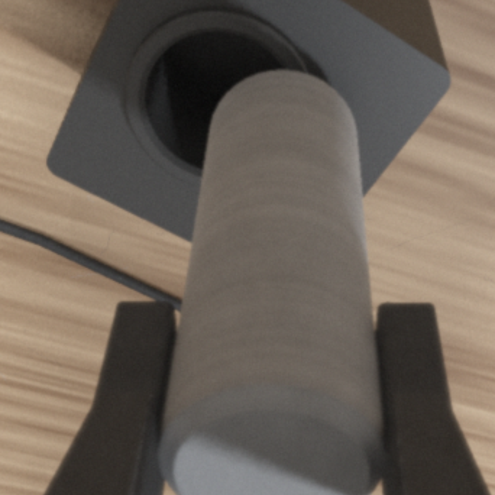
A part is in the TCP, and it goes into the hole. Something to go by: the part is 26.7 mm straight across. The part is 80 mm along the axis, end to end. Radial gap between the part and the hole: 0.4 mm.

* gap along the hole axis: 2 mm
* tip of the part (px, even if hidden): (283, 135)

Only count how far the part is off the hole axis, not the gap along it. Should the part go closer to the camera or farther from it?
Closer

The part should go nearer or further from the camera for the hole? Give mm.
Nearer, 3 mm.
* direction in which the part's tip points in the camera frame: [0.00, -0.70, 0.71]
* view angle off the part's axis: 28.5 degrees
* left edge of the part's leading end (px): (222, 128)

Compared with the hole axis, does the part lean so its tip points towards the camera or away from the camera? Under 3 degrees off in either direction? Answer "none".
none

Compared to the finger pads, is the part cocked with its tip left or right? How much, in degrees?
0.0 degrees
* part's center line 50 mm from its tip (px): (277, 310)
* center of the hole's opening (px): (220, 109)
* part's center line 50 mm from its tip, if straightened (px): (277, 310)

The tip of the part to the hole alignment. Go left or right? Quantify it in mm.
left, 12 mm
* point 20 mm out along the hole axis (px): (211, 166)
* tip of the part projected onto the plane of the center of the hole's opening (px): (283, 130)
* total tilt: 0.0 degrees
